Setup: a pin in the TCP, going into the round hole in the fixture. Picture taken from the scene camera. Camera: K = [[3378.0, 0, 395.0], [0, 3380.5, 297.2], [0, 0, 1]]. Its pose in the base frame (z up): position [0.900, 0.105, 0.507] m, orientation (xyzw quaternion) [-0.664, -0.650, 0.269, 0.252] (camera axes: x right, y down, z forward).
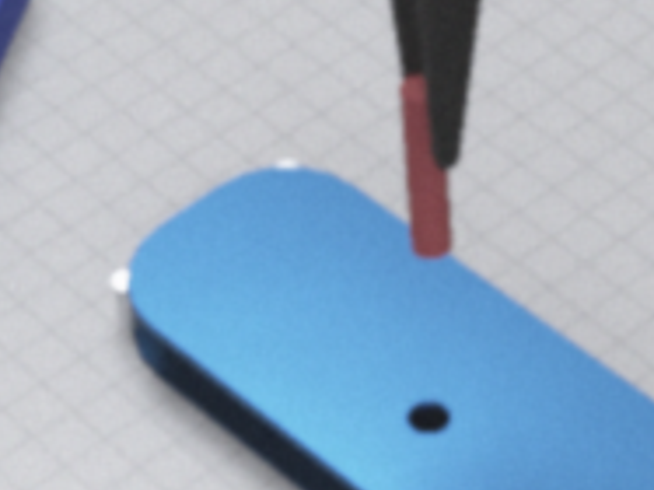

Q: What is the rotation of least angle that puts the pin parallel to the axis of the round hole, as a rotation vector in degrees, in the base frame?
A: [-2, 6, 0]
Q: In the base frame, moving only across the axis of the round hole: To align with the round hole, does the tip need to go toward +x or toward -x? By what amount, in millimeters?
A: 3.8 mm +x
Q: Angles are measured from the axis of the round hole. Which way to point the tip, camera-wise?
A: Away from the camera.
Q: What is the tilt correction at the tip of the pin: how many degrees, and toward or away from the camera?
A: 6° away from the camera
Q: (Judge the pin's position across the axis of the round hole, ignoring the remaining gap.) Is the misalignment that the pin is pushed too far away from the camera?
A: Yes
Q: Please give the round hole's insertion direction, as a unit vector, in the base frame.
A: [0.00, 0.00, -1.00]
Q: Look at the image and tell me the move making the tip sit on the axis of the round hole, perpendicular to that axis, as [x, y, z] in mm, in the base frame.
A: [3.8, -1.5, 0.0]
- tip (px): (431, 246)
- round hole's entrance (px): (428, 417)
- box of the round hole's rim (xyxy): [406, 400, 451, 434]
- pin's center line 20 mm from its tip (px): (425, 154)
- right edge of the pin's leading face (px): (453, 244)
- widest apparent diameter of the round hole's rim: 45 px
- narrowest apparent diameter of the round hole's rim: 34 px
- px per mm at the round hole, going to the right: 5.6
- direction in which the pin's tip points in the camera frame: [0.06, 0.76, 0.65]
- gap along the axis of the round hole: 40.1 mm
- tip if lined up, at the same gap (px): (423, 262)
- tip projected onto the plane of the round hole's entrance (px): (436, 401)
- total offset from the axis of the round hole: 4.0 mm
